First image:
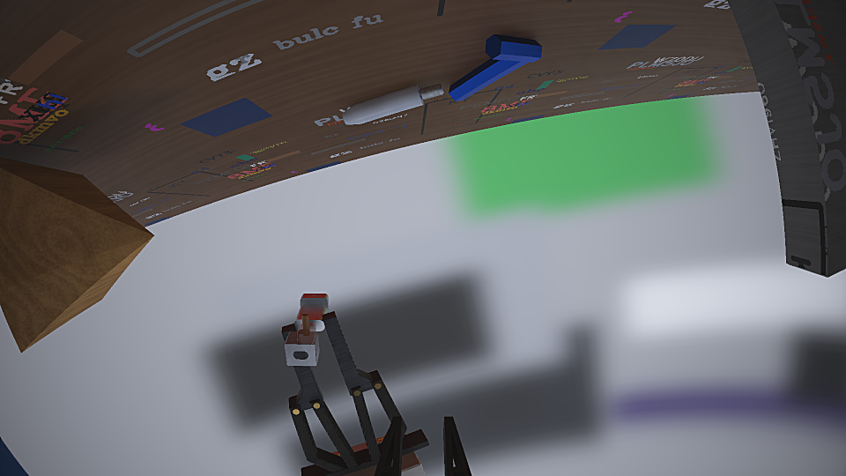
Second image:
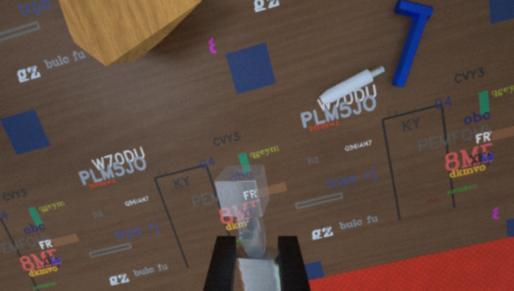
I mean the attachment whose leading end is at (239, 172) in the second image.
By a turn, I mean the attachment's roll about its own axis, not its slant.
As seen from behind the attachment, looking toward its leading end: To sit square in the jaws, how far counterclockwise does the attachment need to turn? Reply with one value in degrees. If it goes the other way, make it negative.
-15
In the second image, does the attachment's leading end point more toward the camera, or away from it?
toward
